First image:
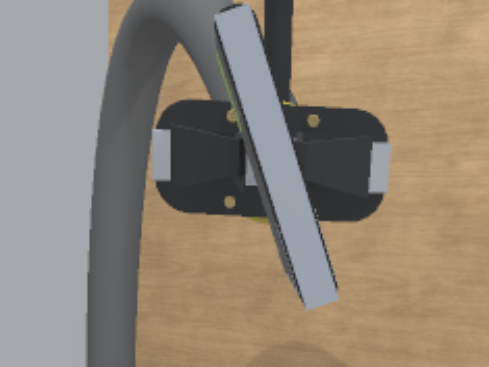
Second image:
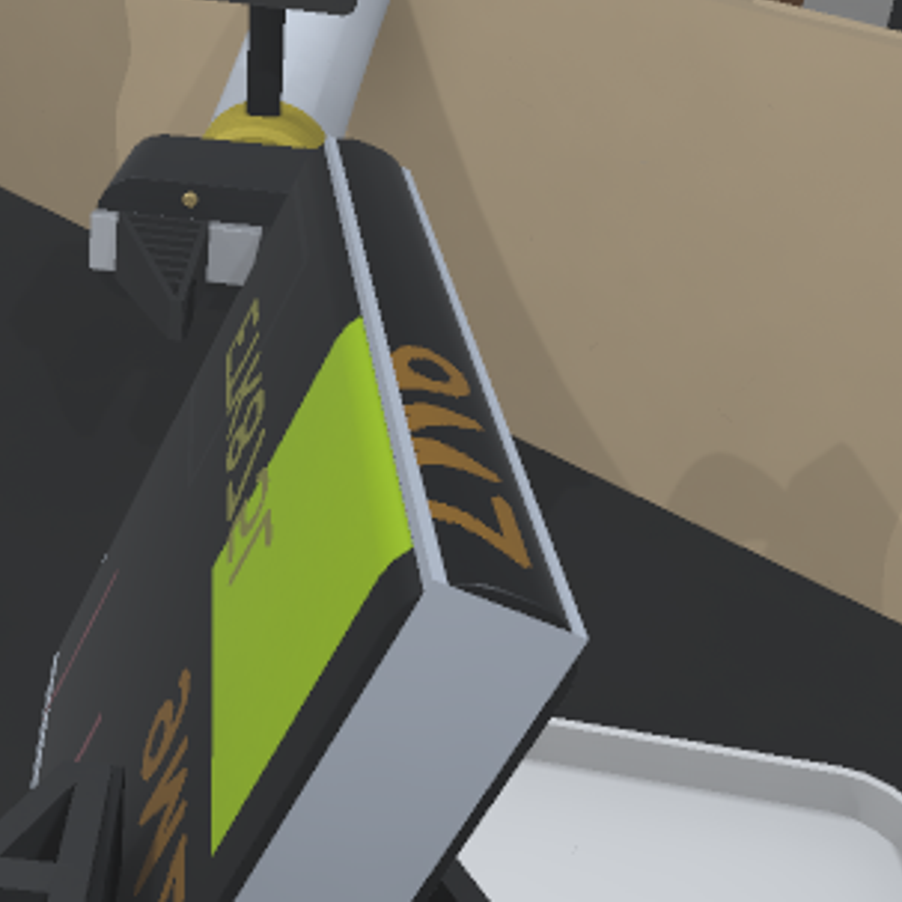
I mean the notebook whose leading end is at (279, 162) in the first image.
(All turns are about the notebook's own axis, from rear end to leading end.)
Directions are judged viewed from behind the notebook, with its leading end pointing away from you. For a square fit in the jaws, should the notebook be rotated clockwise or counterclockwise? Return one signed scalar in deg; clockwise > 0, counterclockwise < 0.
-21
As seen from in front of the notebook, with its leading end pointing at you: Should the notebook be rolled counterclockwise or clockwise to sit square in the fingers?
Clockwise
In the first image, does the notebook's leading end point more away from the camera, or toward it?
Toward
